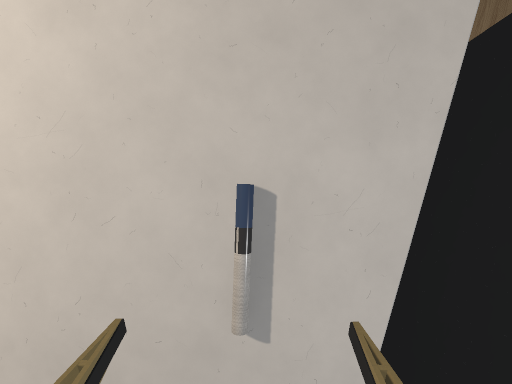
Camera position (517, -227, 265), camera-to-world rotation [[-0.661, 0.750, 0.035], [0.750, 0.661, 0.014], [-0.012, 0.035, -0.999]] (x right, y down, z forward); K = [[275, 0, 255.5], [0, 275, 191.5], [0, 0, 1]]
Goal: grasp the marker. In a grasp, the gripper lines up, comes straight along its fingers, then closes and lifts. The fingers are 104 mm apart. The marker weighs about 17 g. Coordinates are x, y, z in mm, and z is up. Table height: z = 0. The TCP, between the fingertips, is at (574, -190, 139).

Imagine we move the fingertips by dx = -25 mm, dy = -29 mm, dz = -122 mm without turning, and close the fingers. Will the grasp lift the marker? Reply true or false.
false

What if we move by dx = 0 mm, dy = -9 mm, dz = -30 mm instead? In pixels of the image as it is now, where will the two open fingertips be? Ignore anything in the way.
(139, 288) and (320, 290)

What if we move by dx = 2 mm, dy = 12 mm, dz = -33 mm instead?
(166, 311) and (344, 313)

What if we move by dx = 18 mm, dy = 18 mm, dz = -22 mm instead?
(148, 350) and (338, 353)

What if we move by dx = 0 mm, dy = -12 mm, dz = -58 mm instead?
(153, 269) and (307, 270)
